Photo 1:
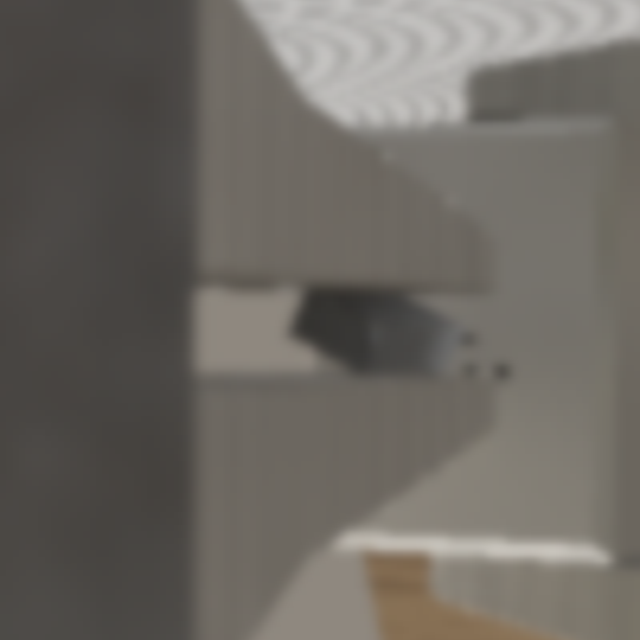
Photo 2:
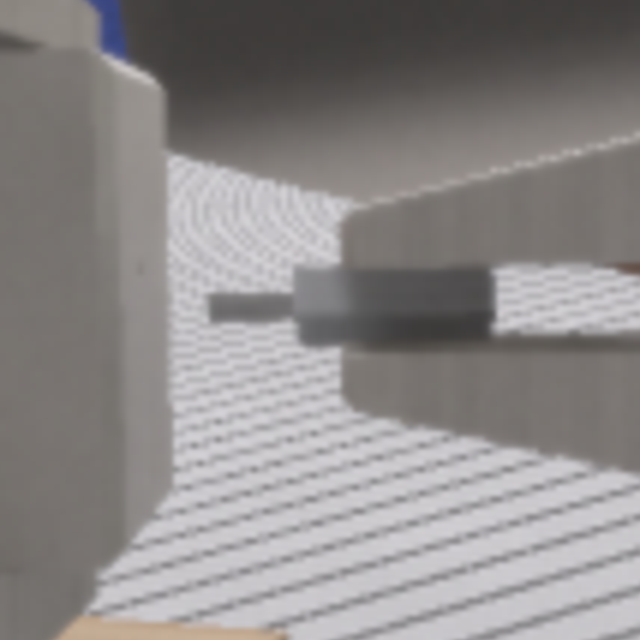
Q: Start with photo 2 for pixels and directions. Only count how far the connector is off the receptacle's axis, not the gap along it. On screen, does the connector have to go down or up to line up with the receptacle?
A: Up
